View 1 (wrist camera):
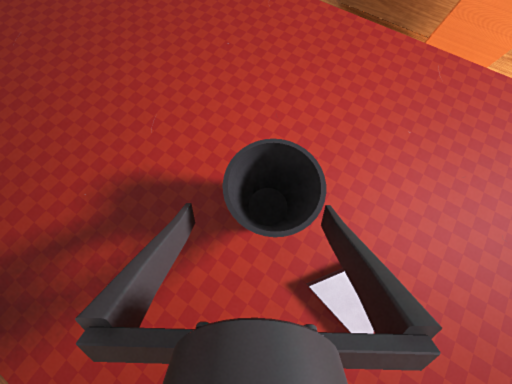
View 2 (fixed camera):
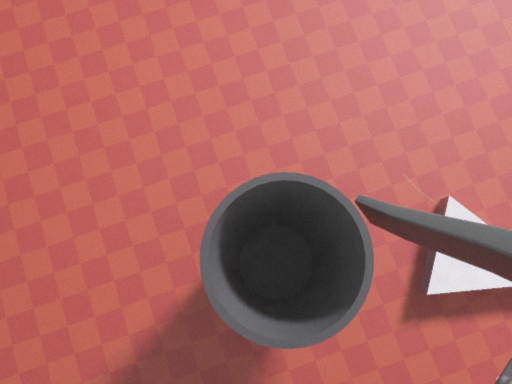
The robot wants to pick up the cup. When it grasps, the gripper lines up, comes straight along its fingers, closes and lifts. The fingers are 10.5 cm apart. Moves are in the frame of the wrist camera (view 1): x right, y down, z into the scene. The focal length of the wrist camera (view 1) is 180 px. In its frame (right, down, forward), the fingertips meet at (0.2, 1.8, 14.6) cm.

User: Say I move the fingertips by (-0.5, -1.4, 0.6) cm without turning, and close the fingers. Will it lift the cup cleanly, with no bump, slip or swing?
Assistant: Yes
